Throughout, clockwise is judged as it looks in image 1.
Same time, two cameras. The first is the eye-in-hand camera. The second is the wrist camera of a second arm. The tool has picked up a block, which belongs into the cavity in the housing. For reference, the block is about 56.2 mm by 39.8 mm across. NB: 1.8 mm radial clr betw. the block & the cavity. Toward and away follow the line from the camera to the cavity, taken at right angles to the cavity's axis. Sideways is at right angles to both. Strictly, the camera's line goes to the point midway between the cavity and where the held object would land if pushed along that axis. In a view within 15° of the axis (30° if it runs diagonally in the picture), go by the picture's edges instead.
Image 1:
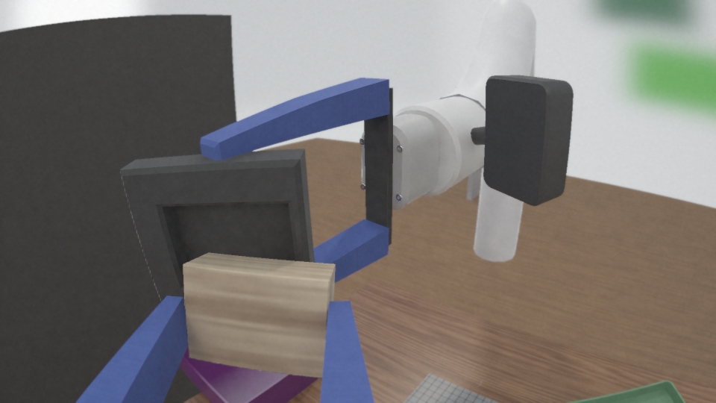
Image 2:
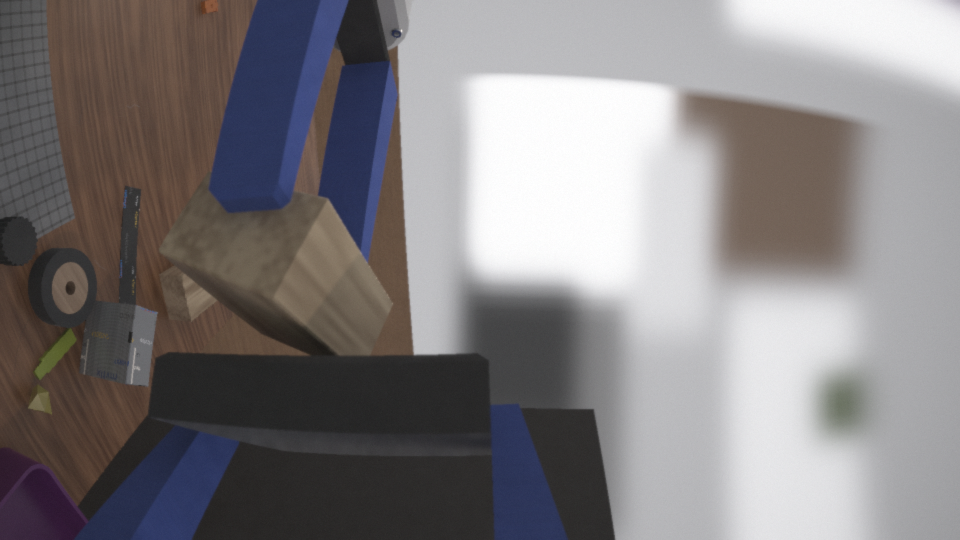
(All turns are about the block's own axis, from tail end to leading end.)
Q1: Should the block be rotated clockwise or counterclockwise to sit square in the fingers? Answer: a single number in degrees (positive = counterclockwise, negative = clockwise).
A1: +5
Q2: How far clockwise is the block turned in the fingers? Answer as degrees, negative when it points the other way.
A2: +5
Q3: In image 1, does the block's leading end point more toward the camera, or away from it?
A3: away
